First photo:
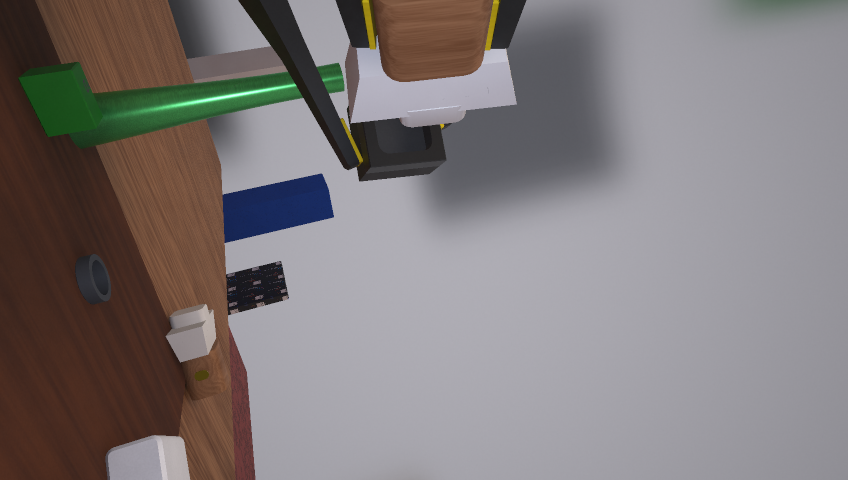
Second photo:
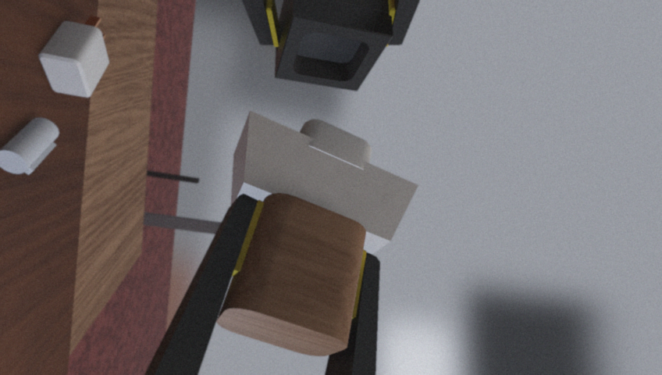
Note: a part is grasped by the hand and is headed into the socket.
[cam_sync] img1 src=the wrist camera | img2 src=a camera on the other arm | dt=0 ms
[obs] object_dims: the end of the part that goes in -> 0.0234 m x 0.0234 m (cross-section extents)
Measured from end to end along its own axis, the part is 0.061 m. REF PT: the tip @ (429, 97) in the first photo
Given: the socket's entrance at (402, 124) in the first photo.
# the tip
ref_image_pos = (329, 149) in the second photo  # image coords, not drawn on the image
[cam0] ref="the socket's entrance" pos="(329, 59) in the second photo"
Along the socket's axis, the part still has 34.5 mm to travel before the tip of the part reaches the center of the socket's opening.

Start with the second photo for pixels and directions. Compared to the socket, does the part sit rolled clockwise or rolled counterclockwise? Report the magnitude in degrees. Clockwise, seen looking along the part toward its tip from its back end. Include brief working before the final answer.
Across its tip, its midline runs from (298, 135) to (358, 162)
Matched to the socket, that would run from (297, 137) to (359, 160)
So it's rolled about 5° clockwise
Answer: clockwise, 5°
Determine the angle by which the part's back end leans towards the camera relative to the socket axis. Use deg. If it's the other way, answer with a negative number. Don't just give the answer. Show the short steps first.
If it were straight, the part would be seen about 65° from end-on
It's seen about 50° from end-on
Its back end leans 65 - 50 = 15° towards the camera, so its tip points away from the camera
Answer: +15
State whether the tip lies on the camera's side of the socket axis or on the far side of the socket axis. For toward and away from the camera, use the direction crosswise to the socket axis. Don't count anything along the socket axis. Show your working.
The second photo: tip at (329, 149), socket at (329, 59)
The first photo: tip at (429, 97), socket at (402, 124)
Let g be the gap along the axis, d the offset away from the second photo's camera, and s the offset to the right in the second photo
s ≈ -0.7 mm
In the second photo it looks 28.7 mm out along the axis: 0.79 g + 0.61 d = 28.7
In the first photo it looks 1.5 mm across the axis (right is positive): 0.89 d + 0.45 s = 1.5
Solving: g = 34.8 mm, d = 2.0 mm
Answer: far side
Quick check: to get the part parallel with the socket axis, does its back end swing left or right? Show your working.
Tip at (329, 149)
50 mm back along its center line: (291, 291)
If it were straight, that would be at (331, 305)
The difference has a component of 37.8 px left
At about 3.61 px/mm, that's 37.8 / 3.61 = 10.5 mm
Its back end leans asin(10.5 / 50) = 12° that way, so its tip points right
Answer: right
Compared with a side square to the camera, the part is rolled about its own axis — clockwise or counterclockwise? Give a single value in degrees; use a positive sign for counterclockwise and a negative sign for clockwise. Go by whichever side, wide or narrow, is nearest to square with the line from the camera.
-13
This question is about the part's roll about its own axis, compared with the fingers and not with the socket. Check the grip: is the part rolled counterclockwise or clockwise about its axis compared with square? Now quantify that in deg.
counterclockwise, 8°
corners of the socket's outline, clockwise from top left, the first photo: (370, 98), (424, 96), (433, 149), (380, 154)
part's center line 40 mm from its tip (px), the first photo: (430, 20)
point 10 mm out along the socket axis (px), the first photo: (409, 115)
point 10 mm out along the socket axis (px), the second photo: (330, 82)
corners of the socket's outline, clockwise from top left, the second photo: (305, 30), (373, 43), (349, 82), (290, 72)
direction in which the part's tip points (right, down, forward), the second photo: [0.20, -0.80, 0.57]
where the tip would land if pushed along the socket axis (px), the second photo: (327, 62)
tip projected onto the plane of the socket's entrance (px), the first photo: (403, 129)
